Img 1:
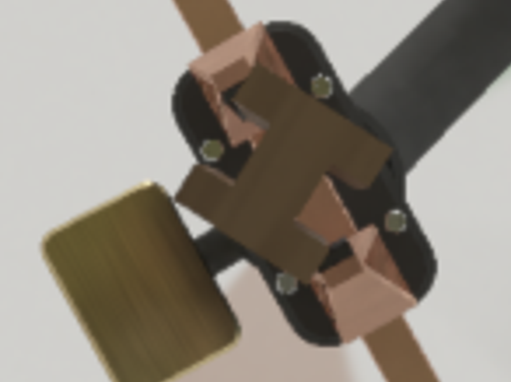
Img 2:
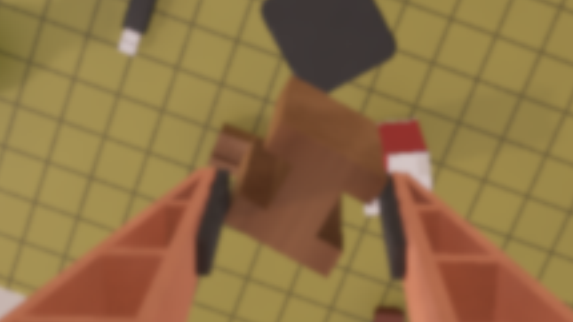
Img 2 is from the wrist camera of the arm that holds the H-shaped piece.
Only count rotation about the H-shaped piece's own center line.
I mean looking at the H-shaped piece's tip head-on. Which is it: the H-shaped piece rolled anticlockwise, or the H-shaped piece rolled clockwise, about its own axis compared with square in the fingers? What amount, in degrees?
anticlockwise, 28°
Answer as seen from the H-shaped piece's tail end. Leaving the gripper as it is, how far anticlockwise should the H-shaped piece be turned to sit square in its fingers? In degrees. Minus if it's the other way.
+28
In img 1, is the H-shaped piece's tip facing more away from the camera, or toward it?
toward
